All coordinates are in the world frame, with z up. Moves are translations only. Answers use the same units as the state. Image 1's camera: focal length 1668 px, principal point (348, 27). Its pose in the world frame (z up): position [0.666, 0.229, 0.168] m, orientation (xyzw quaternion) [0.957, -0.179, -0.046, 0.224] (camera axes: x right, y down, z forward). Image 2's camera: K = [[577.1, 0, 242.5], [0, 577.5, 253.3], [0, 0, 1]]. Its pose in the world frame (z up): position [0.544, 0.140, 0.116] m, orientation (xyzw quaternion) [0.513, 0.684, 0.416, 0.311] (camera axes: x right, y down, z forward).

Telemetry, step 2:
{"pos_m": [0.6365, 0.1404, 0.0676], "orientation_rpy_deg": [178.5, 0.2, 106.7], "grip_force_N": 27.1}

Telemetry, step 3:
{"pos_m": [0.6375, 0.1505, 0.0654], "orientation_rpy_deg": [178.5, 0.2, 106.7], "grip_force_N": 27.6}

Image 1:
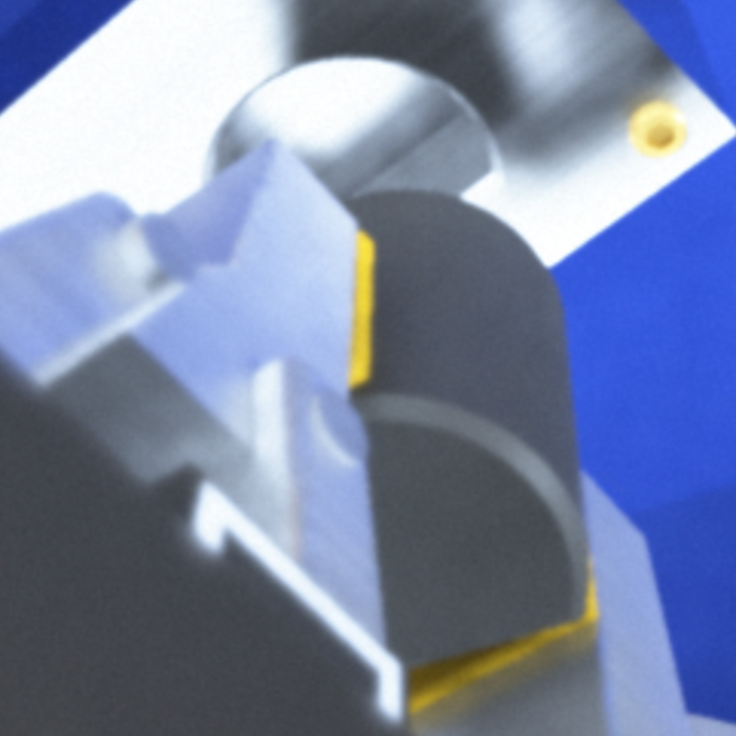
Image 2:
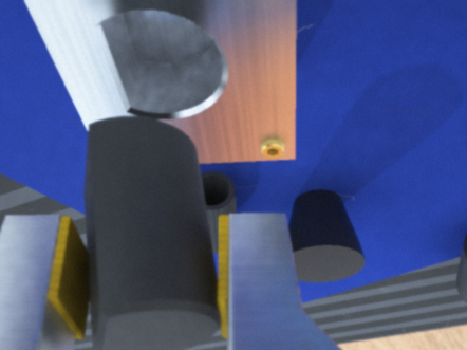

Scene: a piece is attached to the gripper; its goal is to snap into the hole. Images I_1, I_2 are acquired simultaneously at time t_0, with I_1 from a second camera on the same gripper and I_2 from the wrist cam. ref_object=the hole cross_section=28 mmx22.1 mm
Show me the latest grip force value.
27.6 N

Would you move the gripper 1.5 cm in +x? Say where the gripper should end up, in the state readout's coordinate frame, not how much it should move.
[0.6525, 0.1505, 0.0654]

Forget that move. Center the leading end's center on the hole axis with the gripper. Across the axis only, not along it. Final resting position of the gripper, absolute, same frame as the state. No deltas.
[0.6332, 0.1540, 0.0654]

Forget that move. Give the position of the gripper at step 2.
[0.6365, 0.1404, 0.0676]
